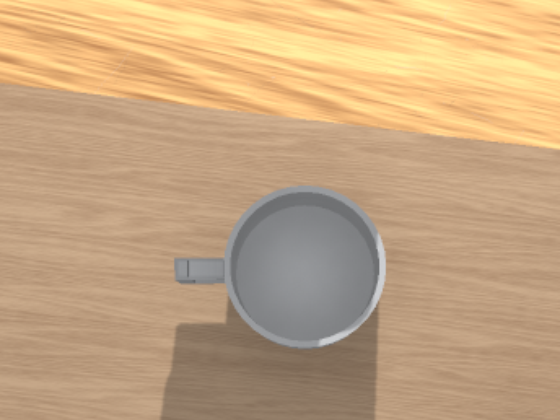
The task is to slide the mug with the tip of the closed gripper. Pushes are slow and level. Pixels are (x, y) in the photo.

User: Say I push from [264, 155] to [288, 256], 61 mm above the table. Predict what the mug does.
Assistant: It slides along with almost no turn.
